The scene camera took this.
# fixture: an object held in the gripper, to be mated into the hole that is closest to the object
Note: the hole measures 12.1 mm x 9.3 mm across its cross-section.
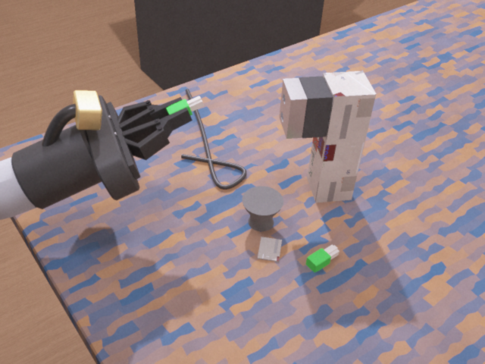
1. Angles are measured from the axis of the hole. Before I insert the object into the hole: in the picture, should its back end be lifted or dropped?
Lifted

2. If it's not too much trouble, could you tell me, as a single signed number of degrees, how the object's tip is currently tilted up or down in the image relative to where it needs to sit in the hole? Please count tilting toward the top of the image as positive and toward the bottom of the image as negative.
+21.0°

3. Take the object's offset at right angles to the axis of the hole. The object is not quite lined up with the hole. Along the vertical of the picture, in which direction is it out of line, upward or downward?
Upward

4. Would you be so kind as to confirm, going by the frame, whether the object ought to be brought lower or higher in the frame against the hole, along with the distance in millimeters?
Lower, 2.7 mm
